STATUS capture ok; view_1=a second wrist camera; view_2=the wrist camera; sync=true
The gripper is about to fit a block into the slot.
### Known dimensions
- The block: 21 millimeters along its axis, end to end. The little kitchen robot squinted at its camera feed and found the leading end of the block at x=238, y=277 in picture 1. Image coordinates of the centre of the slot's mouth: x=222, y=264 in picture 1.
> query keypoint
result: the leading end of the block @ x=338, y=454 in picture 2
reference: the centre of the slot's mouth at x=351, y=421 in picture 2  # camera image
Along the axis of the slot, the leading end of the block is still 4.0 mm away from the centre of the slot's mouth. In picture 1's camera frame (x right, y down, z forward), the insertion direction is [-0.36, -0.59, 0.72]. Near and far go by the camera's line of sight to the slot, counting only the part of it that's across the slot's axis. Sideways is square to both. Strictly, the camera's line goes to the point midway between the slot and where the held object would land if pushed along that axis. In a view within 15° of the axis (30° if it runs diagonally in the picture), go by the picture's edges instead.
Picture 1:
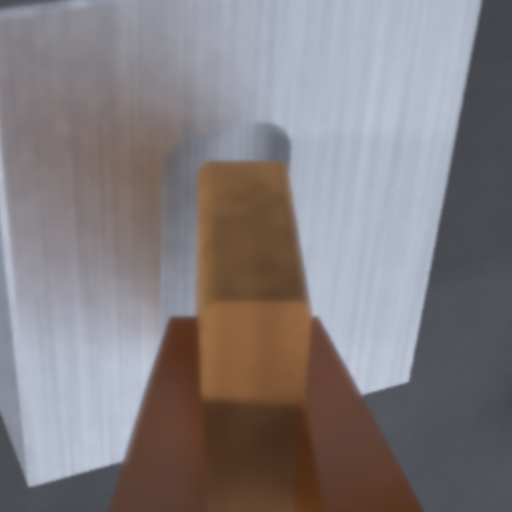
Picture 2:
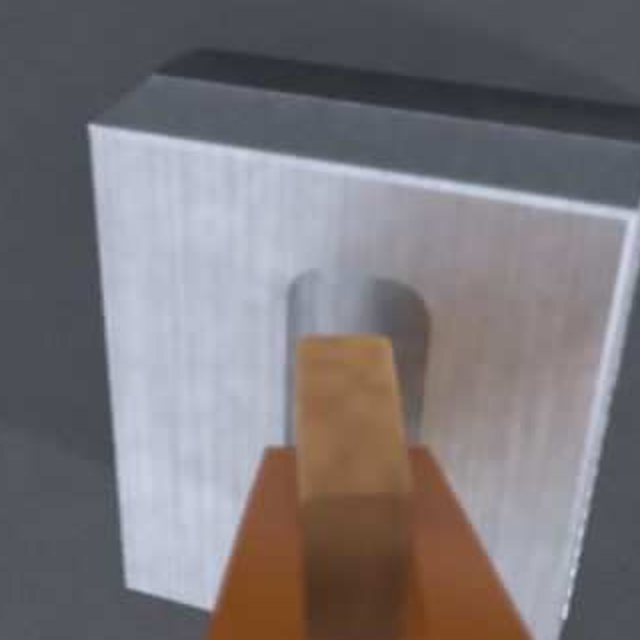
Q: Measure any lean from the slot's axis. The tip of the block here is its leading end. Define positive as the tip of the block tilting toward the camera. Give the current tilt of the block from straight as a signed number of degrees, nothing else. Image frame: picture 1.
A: -12
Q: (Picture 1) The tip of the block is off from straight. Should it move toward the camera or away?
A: toward
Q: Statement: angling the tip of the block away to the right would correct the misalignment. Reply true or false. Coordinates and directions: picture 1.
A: false
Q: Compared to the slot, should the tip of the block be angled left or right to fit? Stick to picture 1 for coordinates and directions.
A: Left.
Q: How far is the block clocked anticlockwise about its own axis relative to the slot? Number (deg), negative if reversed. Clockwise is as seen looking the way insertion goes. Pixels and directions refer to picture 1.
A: 0
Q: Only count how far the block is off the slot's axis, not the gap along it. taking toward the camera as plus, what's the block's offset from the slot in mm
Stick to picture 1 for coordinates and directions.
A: +1.0 mm
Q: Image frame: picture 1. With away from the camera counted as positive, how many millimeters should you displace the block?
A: 1.0 mm
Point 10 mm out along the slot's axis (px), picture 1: x=264, y=323
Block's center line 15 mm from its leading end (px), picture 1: x=246, y=378
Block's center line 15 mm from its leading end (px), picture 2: x=347, y=567
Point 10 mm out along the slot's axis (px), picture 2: x=316, y=482
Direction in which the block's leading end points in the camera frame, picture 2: [0.00, -0.60, 0.80]
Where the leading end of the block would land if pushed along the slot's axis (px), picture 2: x=351, y=431
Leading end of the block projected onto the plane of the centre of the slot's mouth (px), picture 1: x=222, y=255
